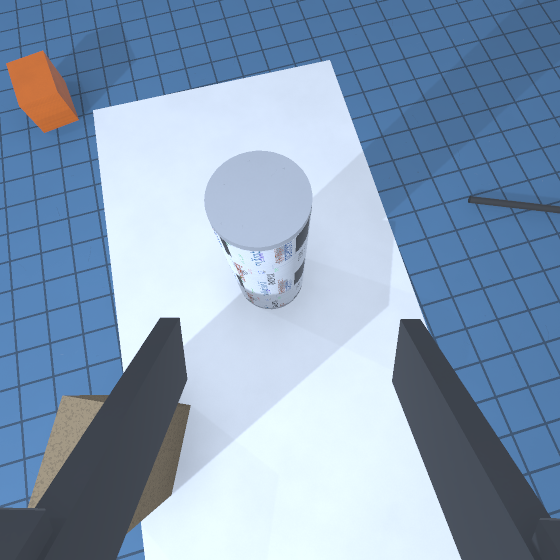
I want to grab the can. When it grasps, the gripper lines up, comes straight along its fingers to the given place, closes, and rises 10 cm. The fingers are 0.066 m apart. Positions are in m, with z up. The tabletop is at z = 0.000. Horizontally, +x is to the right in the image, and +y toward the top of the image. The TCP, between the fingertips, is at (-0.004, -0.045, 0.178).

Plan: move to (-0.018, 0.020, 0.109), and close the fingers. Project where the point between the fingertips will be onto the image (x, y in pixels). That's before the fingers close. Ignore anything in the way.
(263, 242)

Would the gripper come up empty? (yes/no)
no
